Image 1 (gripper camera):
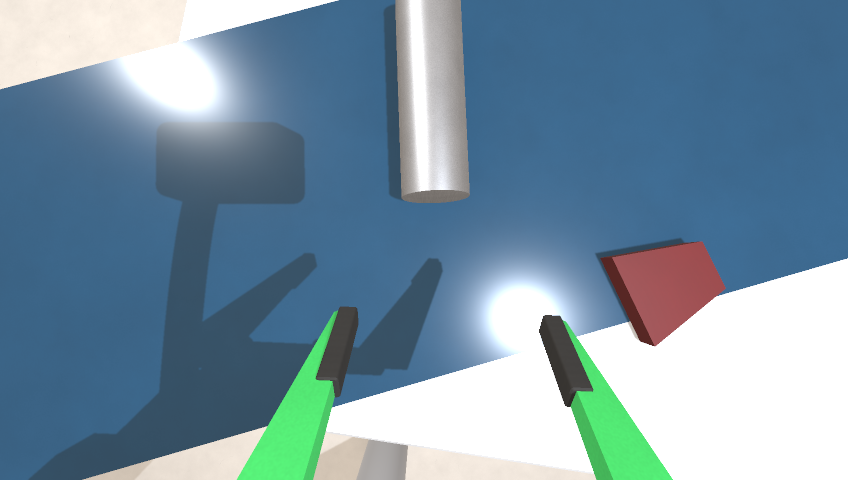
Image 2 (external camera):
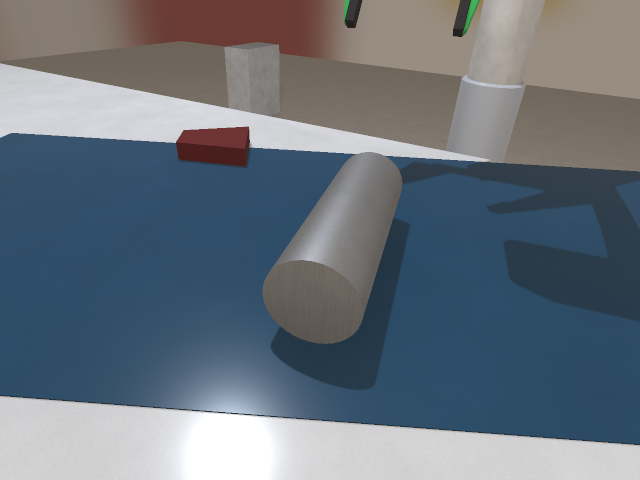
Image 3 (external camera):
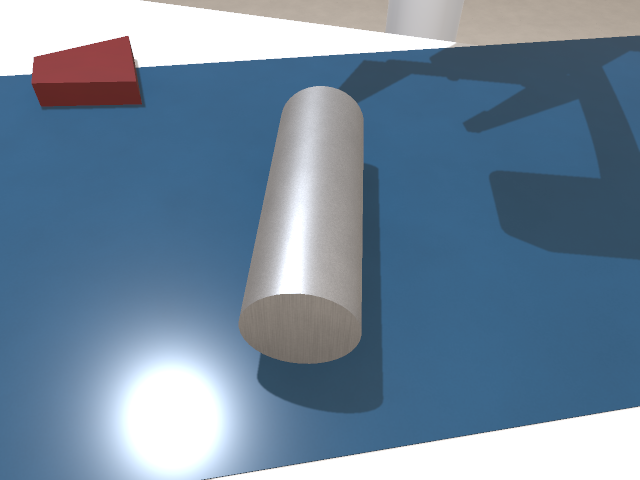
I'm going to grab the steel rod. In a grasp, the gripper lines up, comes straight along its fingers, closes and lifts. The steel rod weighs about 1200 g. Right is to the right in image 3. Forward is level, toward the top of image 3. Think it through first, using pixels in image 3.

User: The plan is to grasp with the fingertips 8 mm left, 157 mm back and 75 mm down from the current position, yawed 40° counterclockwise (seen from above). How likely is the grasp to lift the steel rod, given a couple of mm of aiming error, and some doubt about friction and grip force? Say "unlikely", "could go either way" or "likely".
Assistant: Open fingertips: (230, 297) and (387, 227)
Their height above the table: 29 mm
Way in: clear.
The fingers overlap it by 16 mm from their tips.
They meet a corner or a slope.
That's too steep for friction to hold.
Answer: unlikely
